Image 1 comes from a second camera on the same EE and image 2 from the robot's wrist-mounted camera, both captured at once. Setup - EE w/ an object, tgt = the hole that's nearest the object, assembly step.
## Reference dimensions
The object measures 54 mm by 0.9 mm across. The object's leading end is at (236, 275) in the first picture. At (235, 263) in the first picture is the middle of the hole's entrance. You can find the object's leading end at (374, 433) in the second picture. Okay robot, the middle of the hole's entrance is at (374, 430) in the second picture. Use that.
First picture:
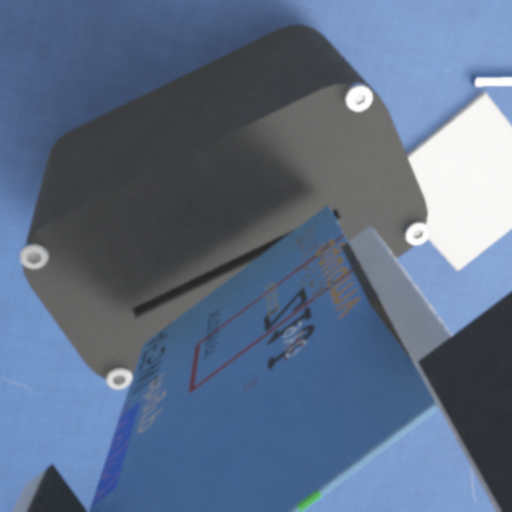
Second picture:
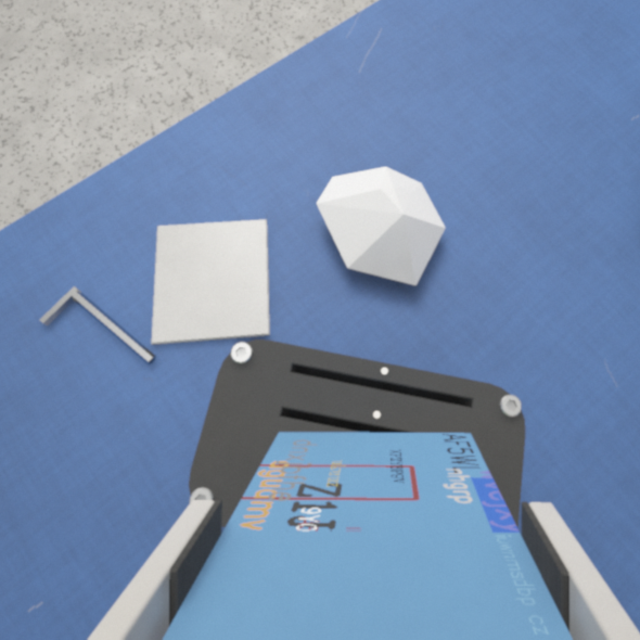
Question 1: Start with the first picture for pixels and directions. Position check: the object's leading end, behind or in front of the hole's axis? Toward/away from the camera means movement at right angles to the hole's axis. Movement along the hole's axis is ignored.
in front

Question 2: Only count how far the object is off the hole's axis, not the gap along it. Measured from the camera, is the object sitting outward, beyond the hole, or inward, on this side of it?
Inward

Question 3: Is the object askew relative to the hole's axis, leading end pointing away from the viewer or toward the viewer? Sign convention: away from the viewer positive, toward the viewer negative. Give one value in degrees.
20

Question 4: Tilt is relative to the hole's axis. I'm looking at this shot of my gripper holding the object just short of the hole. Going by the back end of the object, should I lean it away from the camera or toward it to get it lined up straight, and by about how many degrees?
Away from the camera, 20°

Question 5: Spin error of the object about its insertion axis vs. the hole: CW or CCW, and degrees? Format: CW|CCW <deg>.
CCW 11

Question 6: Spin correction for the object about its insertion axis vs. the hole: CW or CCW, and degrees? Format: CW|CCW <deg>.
CW 11

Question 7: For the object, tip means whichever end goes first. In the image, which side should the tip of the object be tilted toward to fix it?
Left

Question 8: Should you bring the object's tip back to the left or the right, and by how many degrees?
The left, 5°

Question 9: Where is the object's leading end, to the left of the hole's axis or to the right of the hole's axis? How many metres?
0.000 m
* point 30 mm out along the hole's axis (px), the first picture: (257, 356)
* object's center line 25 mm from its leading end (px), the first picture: (236, 319)
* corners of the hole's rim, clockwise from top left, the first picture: (130, 310), (336, 209), (340, 217), (135, 317)
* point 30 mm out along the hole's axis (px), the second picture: (380, 425)
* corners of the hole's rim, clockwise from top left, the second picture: (282, 407), (467, 444), (466, 453), (280, 416)
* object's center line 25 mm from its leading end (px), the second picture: (373, 468)
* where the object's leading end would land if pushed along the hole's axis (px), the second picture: (373, 434)
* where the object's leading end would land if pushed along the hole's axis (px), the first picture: (233, 260)

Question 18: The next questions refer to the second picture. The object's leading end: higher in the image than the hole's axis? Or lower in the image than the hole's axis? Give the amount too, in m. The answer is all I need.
0.001 m lower

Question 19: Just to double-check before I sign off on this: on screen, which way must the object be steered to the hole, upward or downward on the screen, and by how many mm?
Upward, 1 mm
